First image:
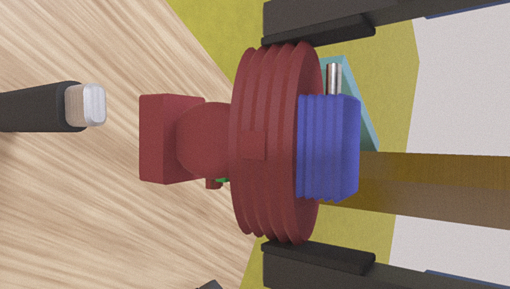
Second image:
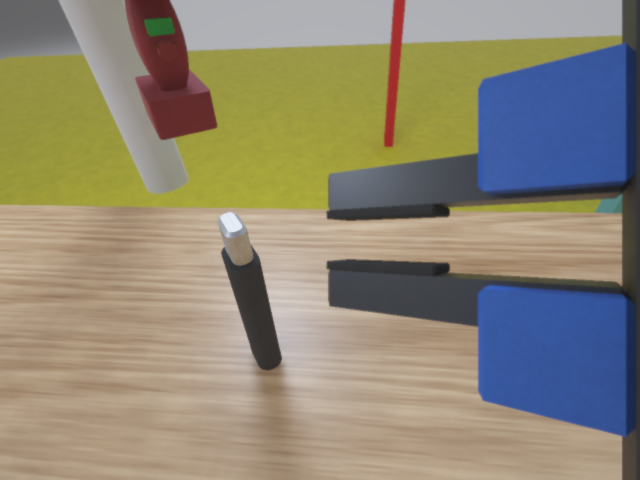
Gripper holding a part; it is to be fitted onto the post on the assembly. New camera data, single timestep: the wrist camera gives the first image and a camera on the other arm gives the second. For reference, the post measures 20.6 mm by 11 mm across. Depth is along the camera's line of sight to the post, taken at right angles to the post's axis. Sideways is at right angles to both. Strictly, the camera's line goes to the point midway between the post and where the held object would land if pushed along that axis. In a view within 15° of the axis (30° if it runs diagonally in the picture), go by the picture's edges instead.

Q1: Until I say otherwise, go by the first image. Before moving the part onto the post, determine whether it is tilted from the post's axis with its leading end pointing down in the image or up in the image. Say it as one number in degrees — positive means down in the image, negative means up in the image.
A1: -2

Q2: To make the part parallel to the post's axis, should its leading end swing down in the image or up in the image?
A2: down
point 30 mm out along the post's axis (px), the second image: (216, 167)
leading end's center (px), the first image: (161, 137)
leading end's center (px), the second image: (180, 119)
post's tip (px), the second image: (230, 221)
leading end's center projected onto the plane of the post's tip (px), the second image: (220, 245)
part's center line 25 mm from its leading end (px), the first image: (216, 140)
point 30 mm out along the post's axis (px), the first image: (136, 101)

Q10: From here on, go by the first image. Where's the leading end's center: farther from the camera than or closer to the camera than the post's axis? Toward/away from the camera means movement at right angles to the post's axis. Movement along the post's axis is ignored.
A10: closer
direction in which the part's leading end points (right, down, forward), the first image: [-0.83, -0.05, 0.56]
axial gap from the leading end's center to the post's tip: 58.0 mm
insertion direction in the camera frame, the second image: [0.05, 0.76, 0.65]
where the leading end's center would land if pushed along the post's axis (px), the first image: (77, 136)

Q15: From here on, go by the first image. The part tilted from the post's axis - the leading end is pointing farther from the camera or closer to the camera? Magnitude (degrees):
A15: 1 deg closer
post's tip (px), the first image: (97, 104)

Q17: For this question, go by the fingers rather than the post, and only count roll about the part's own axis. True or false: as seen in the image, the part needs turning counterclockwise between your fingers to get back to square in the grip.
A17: False

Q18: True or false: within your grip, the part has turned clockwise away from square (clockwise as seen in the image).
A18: False
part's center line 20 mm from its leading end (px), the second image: (162, 56)
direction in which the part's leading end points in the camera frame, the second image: [0.02, 0.75, 0.66]
